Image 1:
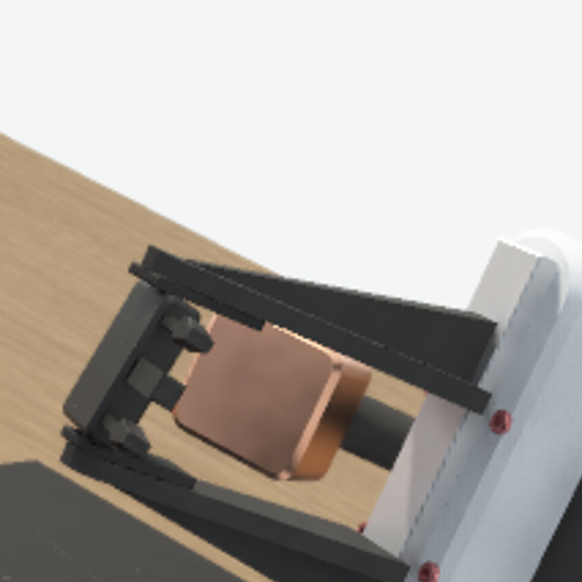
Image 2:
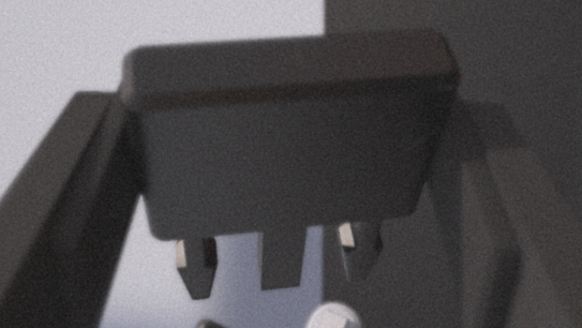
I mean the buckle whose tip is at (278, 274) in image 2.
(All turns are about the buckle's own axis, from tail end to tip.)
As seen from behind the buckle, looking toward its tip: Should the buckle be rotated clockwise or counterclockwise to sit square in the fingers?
clockwise
